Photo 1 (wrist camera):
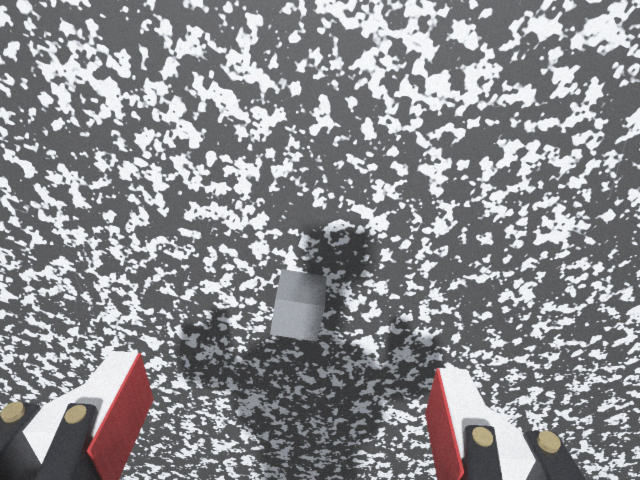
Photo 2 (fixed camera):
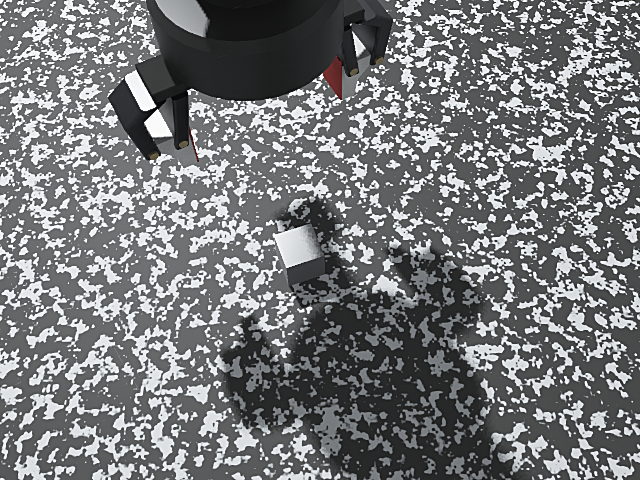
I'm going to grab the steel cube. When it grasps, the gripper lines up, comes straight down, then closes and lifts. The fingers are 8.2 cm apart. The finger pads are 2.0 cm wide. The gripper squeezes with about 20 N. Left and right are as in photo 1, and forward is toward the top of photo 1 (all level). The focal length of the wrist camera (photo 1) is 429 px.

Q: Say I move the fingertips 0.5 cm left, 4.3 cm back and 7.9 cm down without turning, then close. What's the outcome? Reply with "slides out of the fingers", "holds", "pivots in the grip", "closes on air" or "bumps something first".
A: holds

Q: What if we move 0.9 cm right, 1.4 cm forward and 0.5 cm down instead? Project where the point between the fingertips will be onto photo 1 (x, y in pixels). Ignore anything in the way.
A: (319, 337)

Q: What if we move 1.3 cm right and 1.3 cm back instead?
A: (331, 413)

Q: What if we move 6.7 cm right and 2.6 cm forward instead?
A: (548, 324)
